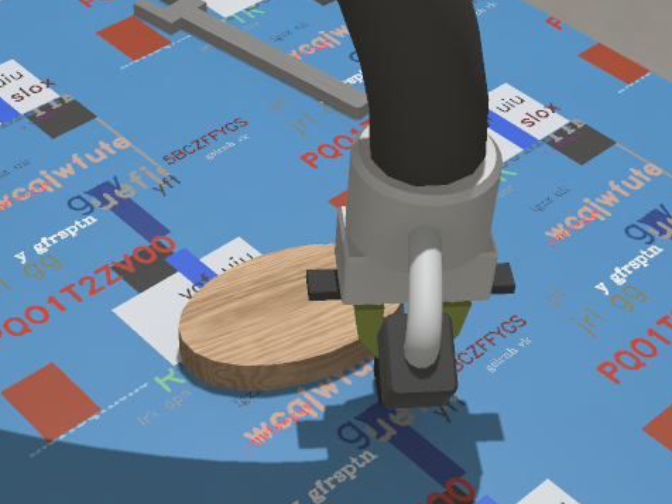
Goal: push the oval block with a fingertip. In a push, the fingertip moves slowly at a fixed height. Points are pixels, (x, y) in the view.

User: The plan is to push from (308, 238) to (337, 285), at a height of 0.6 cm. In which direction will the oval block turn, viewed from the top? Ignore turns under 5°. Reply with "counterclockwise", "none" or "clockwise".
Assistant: clockwise
